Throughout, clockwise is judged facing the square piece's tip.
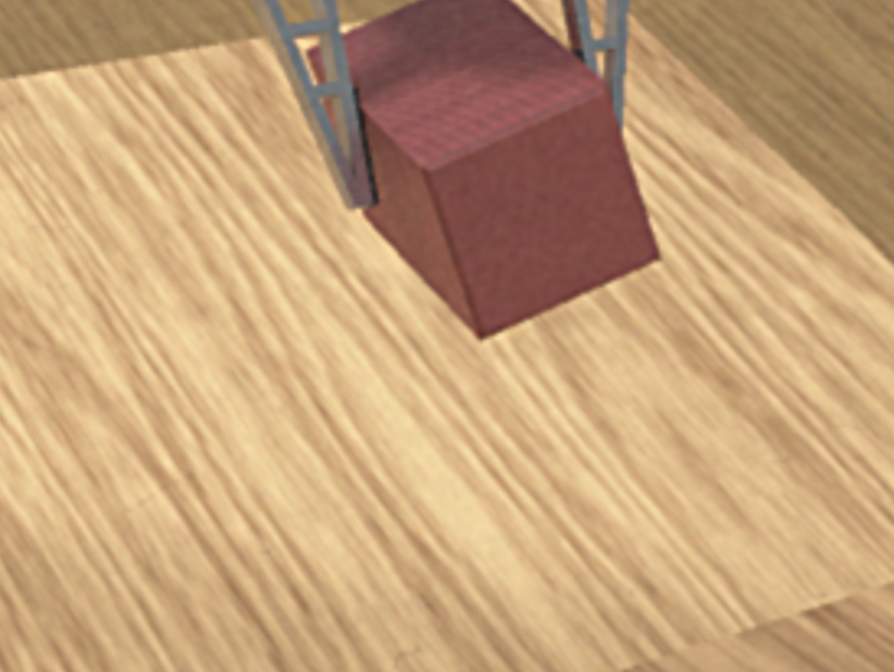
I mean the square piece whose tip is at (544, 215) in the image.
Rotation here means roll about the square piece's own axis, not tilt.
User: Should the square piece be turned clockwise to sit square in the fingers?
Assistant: Yes

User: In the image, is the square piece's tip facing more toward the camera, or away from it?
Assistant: Toward

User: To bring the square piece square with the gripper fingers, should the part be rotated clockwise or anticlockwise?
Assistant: Clockwise
